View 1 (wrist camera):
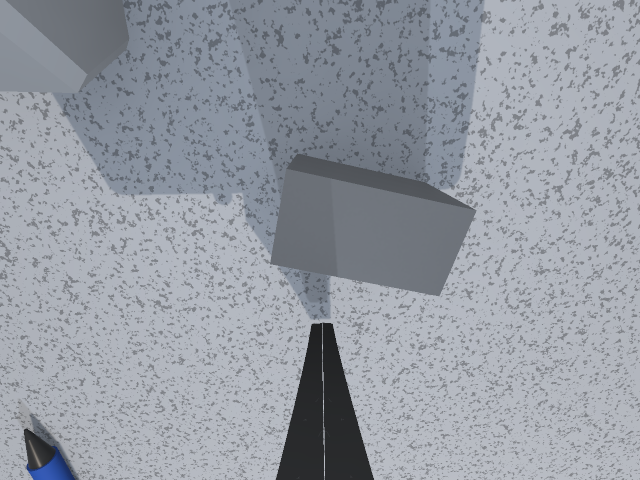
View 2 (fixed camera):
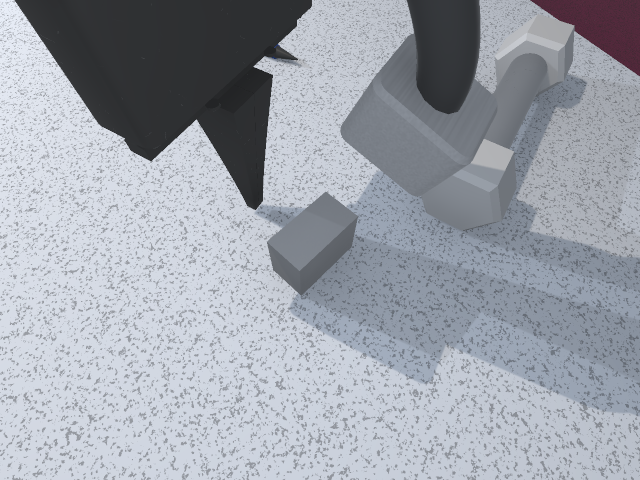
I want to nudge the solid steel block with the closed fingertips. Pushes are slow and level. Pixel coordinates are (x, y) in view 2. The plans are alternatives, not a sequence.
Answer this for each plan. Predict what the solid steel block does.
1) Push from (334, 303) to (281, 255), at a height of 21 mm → It slides, and turns clockwise by about 40° (seen from above).
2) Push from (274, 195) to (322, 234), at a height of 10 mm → It slides, and turns clockwise by about 30° (seen from above).
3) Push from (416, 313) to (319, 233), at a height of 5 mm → It slides, and turns counterclockwise by about 50° (seen from above).
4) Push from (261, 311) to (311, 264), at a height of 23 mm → It slides, and turns counterclockwise by about 15° (seen from above).
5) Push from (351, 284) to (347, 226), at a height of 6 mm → It slides, and turns counterclockwise by about 25° (seen from above).
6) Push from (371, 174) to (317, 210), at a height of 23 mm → It slides, and turns counterclockwise by about 15° (seen from above).
